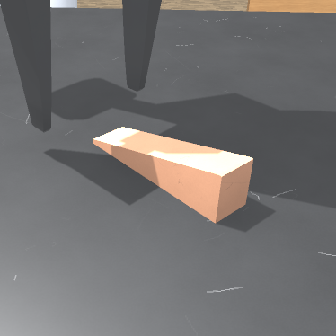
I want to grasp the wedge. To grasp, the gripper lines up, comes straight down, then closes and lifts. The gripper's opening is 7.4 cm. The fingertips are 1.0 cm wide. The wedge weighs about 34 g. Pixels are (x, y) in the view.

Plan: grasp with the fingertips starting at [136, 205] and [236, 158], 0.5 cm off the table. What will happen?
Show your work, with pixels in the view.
Way in: clear.
The fingers overlap it by 1.8 cm from their tips.
Width at the pads: 2.4 cm
Once gripped, the pads press on it head-on.
Weight: about 34 g
Center of mass: [181, 167], 0.8 cm horizontally from the middle of where it's gripped
The pads can hold that.
Answer: It's held firmly, and lifts cleanly.
